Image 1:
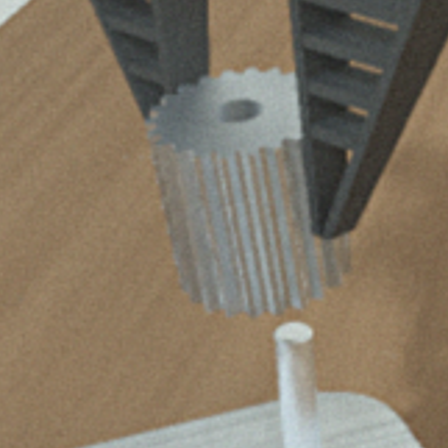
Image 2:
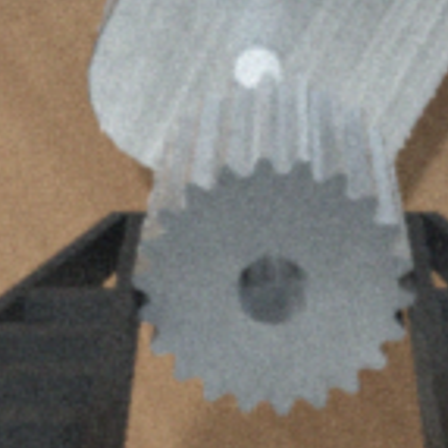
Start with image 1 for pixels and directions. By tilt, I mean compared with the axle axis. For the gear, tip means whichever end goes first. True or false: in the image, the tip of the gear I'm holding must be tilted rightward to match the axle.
False
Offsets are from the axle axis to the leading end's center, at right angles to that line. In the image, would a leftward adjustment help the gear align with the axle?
No
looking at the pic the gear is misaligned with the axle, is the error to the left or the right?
to the left
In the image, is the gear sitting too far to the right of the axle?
No
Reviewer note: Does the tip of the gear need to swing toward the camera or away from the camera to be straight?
The tip needs to swing 4° toward the camera.
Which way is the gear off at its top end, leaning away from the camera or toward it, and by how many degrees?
Toward the camera, 4°
